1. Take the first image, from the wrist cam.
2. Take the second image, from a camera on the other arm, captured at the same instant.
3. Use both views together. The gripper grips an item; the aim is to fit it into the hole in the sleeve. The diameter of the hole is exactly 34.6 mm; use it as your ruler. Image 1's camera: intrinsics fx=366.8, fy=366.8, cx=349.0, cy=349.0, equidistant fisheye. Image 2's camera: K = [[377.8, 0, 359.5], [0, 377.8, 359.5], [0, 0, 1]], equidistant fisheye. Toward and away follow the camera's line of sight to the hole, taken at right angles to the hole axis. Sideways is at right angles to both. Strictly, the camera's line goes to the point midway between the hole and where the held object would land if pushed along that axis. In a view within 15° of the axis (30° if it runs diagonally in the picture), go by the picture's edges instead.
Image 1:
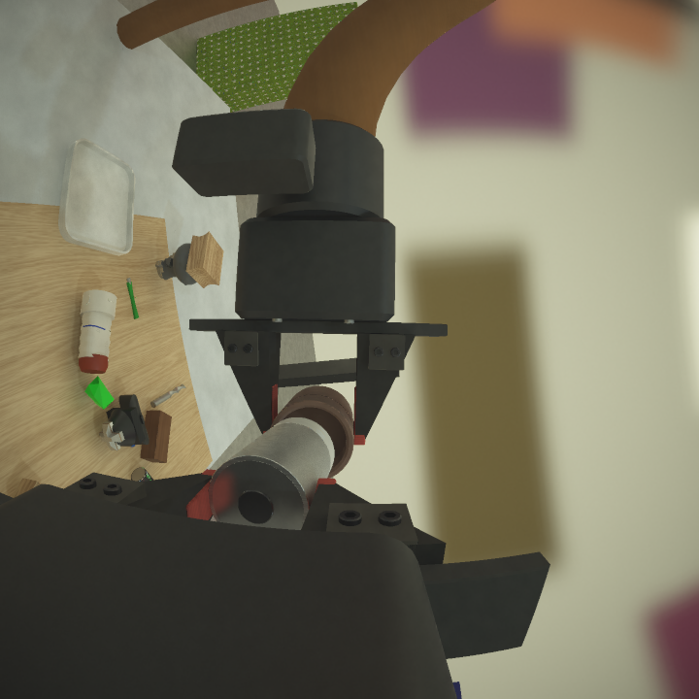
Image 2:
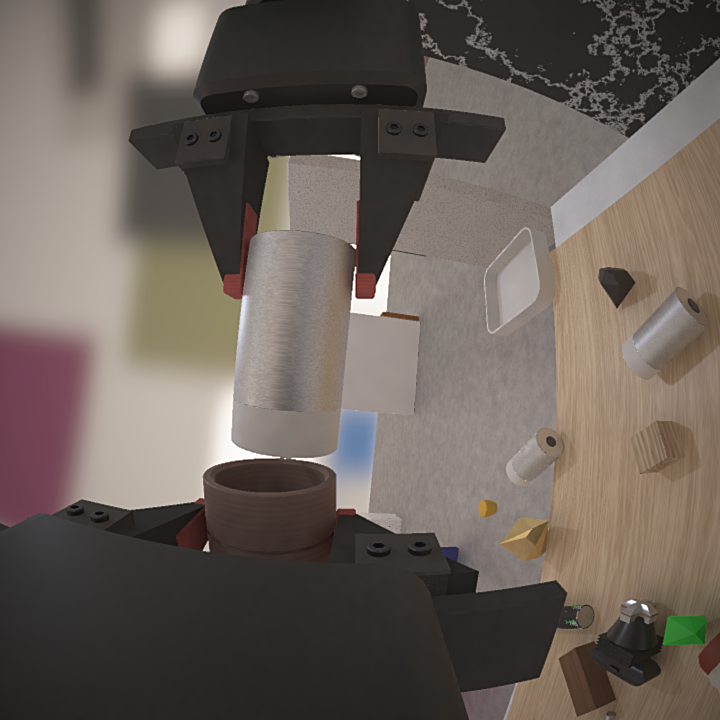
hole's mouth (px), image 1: (310, 442)
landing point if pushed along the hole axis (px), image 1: (301, 445)
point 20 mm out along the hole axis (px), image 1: (305, 456)
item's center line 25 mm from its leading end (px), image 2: (290, 362)
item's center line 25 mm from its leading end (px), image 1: (285, 469)
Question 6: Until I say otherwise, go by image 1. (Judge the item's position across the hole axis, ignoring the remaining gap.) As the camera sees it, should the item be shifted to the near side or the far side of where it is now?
the near side
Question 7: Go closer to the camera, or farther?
Closer.
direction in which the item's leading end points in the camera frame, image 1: [0.08, -0.01, 1.00]
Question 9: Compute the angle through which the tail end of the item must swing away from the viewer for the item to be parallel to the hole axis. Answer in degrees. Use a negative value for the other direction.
0
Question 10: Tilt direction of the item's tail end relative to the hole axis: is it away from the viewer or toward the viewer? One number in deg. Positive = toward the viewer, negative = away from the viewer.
0
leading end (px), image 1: (299, 451)
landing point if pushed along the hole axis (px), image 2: (284, 472)
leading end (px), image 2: (284, 443)
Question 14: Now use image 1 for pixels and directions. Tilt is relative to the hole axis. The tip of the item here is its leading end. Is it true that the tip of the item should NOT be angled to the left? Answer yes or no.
no
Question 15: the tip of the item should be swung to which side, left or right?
left
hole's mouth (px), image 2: (269, 473)
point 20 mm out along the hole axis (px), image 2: (268, 409)
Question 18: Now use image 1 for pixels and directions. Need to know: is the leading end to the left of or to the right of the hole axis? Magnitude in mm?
3.5 mm left
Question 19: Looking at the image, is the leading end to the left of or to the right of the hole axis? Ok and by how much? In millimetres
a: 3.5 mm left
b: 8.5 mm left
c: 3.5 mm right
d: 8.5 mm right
a
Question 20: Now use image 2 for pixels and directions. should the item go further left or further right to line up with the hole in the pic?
further left
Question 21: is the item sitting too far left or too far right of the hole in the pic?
too far right
